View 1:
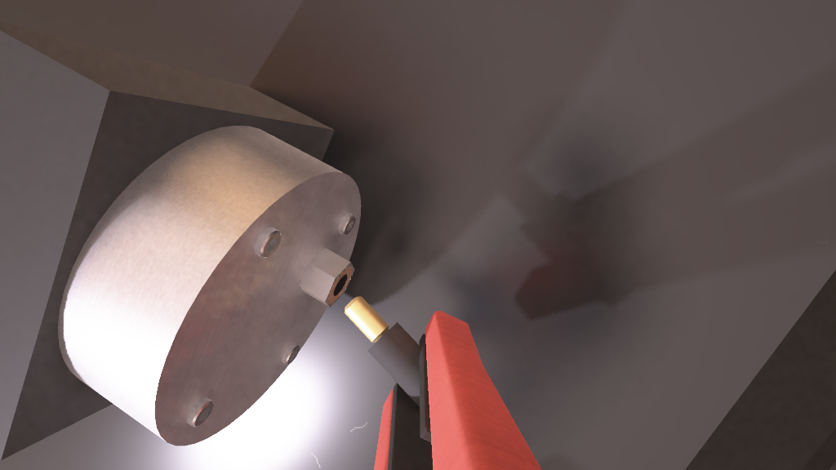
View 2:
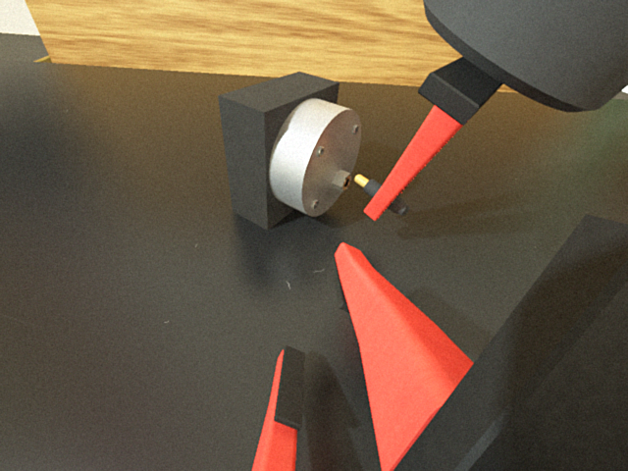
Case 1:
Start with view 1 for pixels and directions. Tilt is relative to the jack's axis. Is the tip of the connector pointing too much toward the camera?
Yes
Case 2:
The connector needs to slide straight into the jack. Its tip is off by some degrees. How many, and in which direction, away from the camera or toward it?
7.8 degrees, toward the camera.
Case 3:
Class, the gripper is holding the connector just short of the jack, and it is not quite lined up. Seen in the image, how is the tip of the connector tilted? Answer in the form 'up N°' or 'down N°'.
up 16.3°
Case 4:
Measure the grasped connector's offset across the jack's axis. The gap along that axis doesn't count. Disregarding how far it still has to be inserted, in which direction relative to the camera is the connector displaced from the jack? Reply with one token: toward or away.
toward
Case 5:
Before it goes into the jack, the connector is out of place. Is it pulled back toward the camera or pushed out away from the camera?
Pulled back
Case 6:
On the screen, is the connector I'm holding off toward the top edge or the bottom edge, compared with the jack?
bottom
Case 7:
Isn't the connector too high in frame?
No
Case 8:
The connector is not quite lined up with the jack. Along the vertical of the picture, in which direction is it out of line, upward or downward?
Downward
